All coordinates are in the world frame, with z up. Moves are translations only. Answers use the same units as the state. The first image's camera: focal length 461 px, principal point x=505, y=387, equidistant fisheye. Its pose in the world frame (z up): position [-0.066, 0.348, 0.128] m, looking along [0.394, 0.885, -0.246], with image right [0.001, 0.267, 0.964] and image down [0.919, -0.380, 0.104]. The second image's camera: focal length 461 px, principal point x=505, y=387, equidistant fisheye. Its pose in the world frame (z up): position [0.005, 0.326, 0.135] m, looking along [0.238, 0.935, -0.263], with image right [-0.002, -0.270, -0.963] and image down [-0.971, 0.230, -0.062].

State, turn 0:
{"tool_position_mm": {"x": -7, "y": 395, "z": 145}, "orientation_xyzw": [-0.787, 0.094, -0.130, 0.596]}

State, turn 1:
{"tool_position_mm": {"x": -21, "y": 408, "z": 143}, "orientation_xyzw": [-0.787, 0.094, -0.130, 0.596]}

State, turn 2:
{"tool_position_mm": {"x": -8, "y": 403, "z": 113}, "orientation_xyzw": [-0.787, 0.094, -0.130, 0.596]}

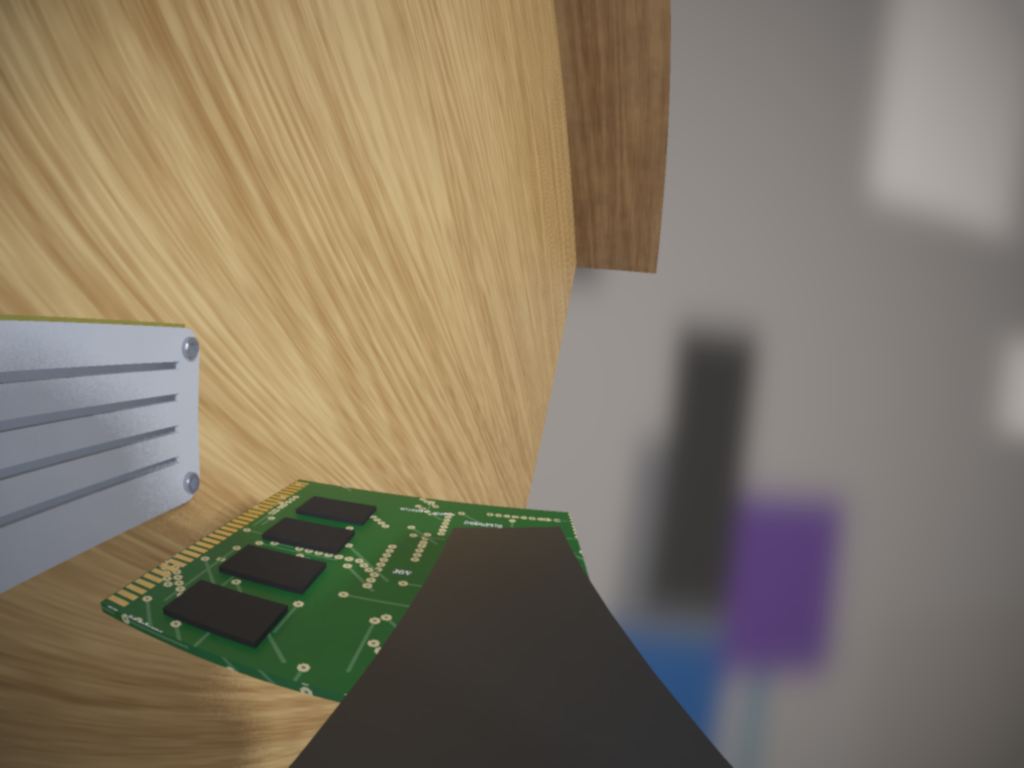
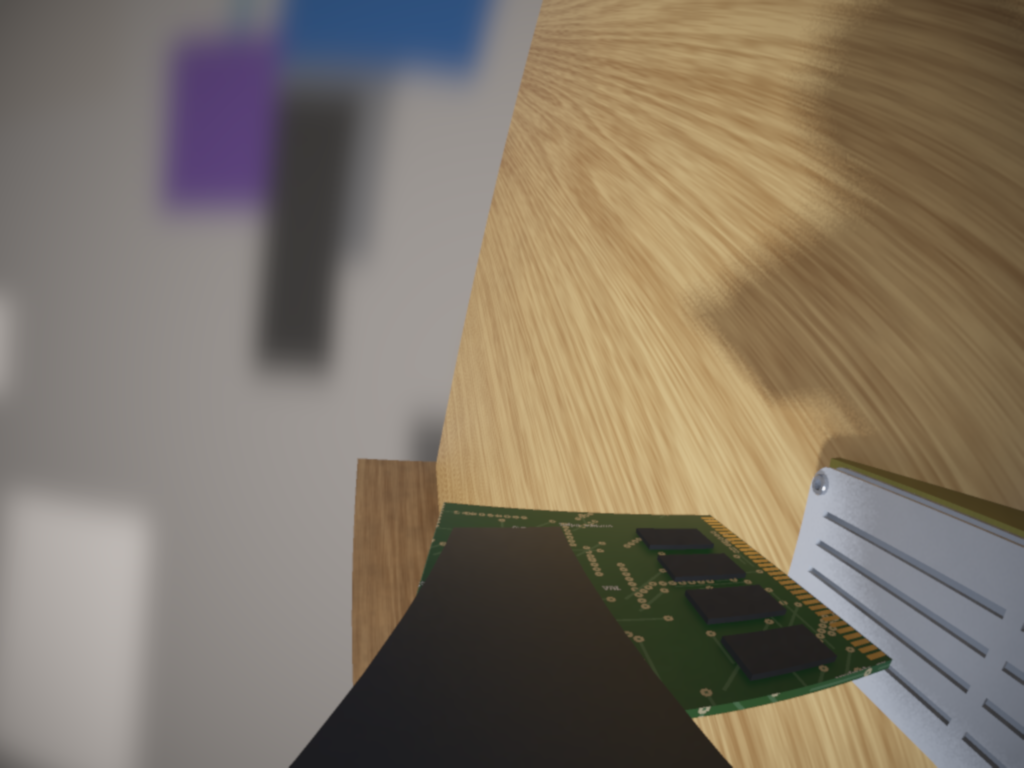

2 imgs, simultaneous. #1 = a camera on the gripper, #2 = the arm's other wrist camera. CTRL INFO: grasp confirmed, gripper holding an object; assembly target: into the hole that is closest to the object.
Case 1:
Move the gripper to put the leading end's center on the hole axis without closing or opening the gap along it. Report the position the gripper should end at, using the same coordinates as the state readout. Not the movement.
{"x": -8, "y": 403, "z": 113}

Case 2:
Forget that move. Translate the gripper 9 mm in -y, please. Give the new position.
{"x": -8, "y": 394, "z": 113}
